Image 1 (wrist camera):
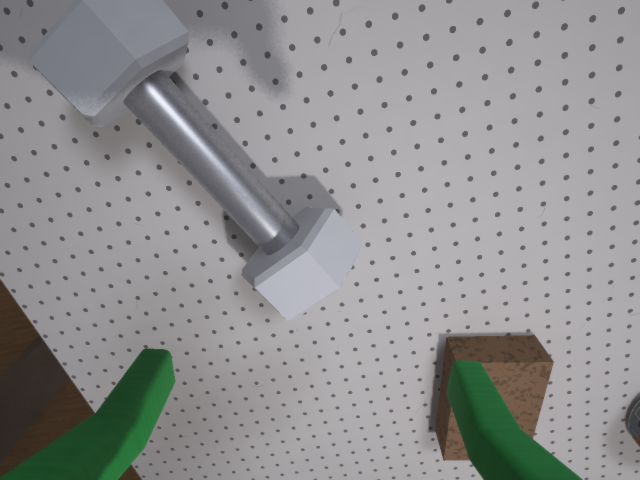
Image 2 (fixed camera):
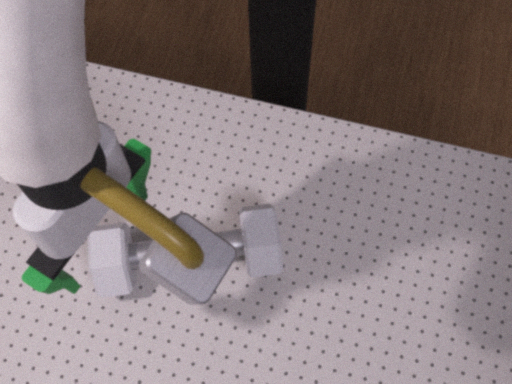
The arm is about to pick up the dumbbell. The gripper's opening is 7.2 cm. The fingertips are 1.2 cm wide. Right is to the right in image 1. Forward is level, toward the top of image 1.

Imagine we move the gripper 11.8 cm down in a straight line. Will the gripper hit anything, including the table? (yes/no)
yes
